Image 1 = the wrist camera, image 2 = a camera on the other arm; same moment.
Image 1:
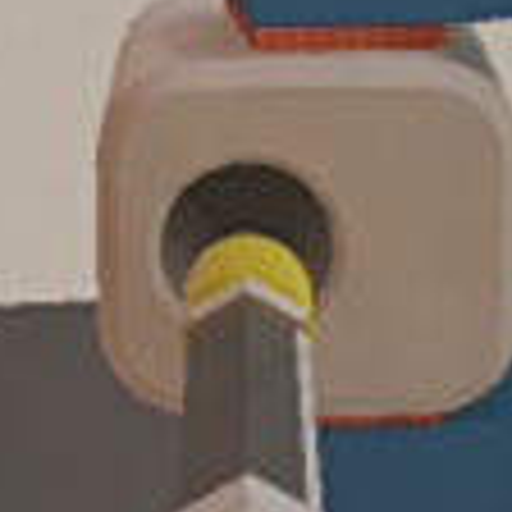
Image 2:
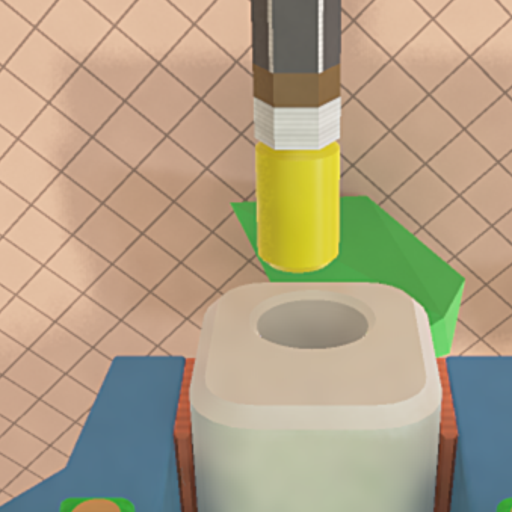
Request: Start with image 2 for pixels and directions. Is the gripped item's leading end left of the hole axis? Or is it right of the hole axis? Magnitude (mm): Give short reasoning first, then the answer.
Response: Leading end at (298, 259), hole at (312, 318)
Gap along the axis ≈ 7.3 mm
Pushed straight in, it lands at (298, 318)
Its miss has a component of 13.6 px left
Scale that way ≈ 8.82 px/mm
Offset = 13.6 / 8.82 = 1.5 mm
=> left, 1.5 mm
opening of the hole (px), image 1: (247, 251)
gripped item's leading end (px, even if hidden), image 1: (247, 294)
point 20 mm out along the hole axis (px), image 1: (247, 314)
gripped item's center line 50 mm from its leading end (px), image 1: (248, 495)
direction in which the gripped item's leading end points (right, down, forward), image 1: [0.02, -0.33, 0.94]
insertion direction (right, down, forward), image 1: [0.02, -0.33, 0.94]
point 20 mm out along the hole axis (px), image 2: (312, 147)
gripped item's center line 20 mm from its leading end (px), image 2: (296, 76)
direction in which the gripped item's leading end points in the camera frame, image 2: [0.00, 0.86, 0.51]
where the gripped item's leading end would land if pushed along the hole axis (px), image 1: (247, 271)

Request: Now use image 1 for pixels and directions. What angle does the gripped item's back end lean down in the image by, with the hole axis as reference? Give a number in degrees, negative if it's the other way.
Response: 0
